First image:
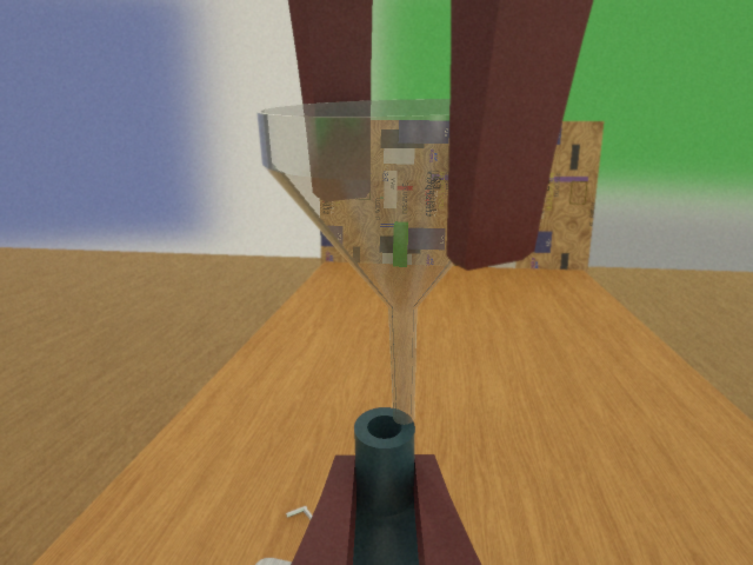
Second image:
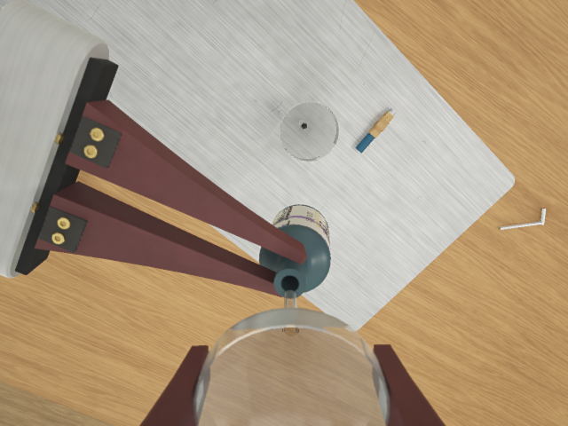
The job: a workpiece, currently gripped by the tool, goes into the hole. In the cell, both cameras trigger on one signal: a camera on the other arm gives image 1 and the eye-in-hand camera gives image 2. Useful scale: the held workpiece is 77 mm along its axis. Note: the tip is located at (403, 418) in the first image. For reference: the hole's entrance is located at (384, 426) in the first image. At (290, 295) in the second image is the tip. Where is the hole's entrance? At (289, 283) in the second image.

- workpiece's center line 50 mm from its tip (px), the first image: (401, 230)
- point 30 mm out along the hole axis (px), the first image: (383, 324)
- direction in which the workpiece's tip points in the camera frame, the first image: [0.03, 0.93, 0.36]
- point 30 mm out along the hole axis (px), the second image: (284, 313)
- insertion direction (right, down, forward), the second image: [0.09, -0.24, 0.97]
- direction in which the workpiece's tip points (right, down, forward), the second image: [0.01, -0.26, 0.96]
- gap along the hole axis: 0.4 mm
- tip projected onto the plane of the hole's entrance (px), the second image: (290, 294)
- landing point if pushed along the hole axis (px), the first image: (403, 419)

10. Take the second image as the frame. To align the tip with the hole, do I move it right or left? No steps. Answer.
left

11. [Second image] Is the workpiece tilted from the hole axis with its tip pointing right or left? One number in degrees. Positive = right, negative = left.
-5

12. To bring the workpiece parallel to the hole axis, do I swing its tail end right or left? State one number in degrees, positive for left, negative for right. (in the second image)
5

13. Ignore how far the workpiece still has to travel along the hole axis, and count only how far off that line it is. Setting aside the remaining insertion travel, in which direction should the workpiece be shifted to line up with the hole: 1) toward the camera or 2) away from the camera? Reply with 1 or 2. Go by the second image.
1

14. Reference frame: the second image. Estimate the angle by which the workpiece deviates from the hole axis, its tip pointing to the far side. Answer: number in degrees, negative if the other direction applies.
-1

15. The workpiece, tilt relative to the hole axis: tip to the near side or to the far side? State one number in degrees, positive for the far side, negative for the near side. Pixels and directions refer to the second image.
-1

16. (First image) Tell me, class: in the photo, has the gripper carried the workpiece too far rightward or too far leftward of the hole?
It has carried it too far rightward.
